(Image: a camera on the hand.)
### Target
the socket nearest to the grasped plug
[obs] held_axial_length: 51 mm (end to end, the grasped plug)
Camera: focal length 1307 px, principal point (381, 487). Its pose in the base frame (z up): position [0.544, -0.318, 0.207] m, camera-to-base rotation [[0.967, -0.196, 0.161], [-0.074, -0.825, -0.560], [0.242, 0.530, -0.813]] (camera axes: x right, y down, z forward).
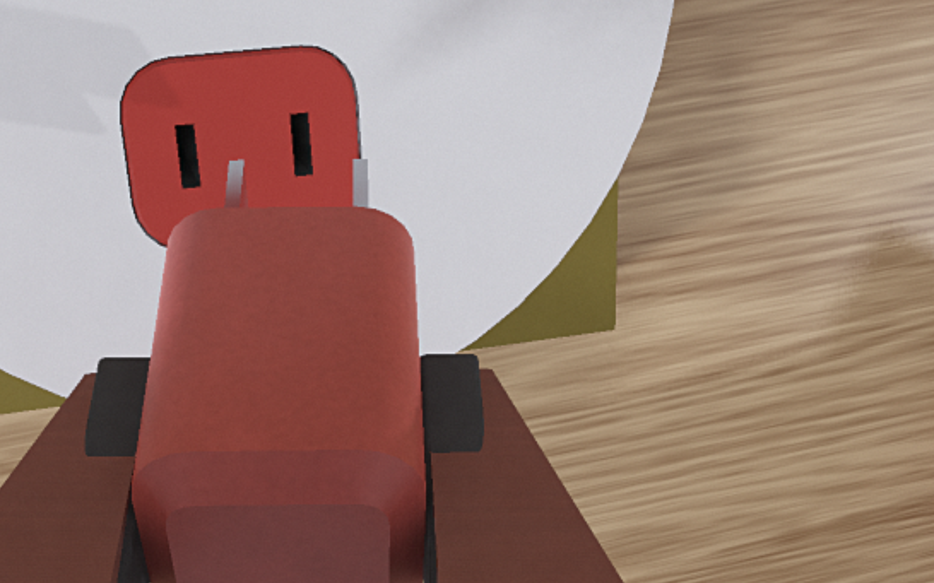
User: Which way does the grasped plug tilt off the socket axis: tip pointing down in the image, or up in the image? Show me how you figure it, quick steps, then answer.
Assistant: Tip at (300, 183)
50 mm back along its center line: (283, 562)
If it were straight, that would be at (429, 323)
The difference has a component of 254.2 px down in the image
At about 12.28 px/mm, that's 254.2 / 12.28 = 20.7 mm
Its back end leans asin(20.7 / 50) = 24° that way, so its tip points up in the image
=> up

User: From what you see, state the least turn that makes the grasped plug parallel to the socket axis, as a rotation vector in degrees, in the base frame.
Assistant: [-23, 15, -2]

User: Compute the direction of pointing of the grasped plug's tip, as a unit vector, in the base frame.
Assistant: [0.24, 0.26, -0.94]

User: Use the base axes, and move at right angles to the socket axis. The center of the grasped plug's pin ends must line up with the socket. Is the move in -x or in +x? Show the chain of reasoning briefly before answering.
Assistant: Move right ≈ -4.1 mm, along [0.99, -0.11, 0.01]
Move down in the image ≈ -1.6 mm, along [-0.11, -0.98, 0.14]
x: -4.1 × 0.99 + -1.6 × -0.11 = -3.9 mm
=> -x

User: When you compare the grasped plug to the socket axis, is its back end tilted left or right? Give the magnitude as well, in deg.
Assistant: left, 12°

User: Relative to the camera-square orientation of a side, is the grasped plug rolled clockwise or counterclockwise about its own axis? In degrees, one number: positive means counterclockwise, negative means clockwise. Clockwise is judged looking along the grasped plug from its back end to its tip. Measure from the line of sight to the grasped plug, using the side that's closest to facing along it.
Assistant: 5

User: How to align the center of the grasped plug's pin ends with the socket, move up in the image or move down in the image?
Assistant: up

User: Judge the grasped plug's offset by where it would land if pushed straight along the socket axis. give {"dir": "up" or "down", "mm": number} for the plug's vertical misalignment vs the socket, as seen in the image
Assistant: {"dir": "down", "mm": 1.6}
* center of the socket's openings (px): (245, 150)
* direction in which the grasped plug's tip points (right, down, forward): [-0.01, -0.75, 0.66]

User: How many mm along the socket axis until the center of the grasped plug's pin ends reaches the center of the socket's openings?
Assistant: Hard to tell when looking along the axis: probably 0 to 14 mm. A side view would settle it.
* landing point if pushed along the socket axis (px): (282, 163)
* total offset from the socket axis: 4.4 mm
